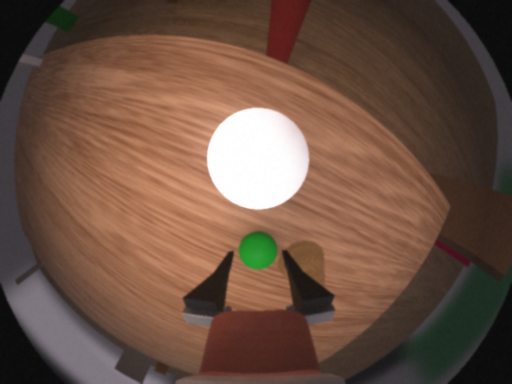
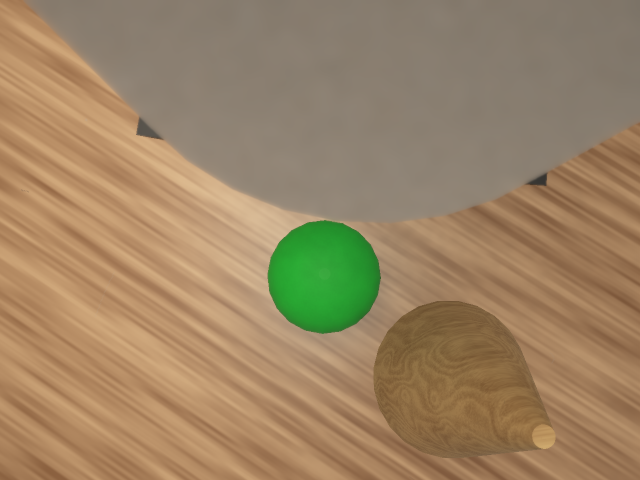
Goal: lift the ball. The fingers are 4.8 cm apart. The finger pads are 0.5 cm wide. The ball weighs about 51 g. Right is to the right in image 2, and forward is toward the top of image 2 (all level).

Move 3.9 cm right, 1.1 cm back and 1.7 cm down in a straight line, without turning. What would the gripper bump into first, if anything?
Nothing
